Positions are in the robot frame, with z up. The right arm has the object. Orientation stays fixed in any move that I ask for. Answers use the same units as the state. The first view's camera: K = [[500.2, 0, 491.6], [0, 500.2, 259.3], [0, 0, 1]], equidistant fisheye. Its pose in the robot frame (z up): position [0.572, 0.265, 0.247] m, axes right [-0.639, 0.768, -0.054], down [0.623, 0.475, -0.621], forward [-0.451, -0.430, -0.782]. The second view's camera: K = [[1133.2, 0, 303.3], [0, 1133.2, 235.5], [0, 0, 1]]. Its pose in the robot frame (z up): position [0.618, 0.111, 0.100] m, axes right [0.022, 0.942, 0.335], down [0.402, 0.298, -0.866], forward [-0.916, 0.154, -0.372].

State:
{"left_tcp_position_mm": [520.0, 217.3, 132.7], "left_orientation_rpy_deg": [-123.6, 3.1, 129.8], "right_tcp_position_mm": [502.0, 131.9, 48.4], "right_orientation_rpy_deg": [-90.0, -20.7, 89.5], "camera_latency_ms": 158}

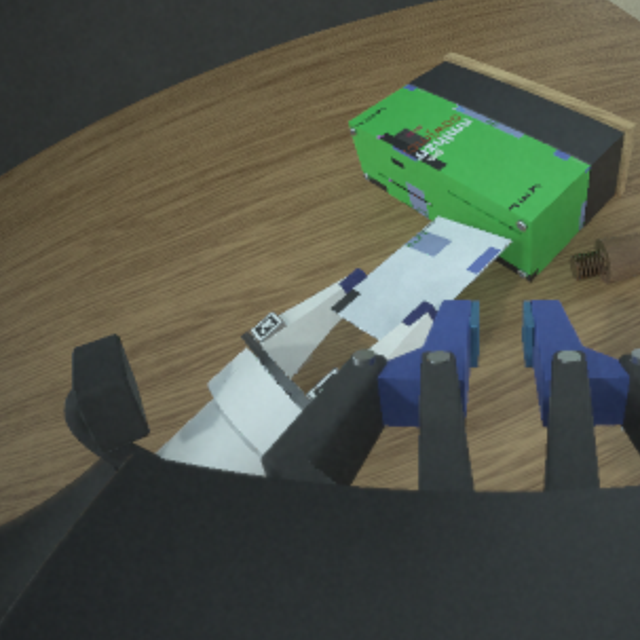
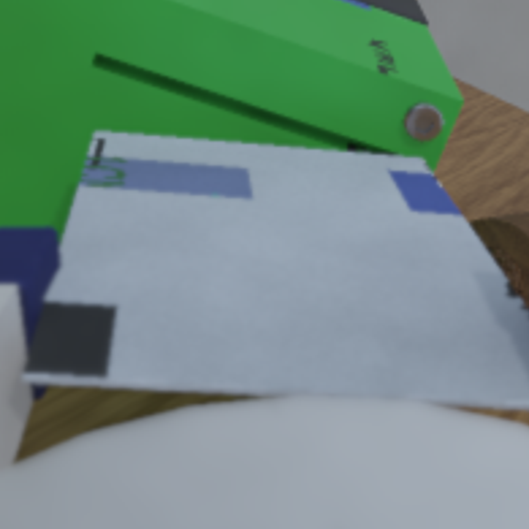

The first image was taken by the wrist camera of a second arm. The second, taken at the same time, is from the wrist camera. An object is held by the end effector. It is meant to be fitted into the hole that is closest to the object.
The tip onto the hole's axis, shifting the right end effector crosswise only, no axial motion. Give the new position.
[502.0, 128.9, 50.0]

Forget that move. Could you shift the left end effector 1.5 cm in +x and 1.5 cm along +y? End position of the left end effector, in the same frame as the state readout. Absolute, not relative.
[535.0, 232.3, 132.7]
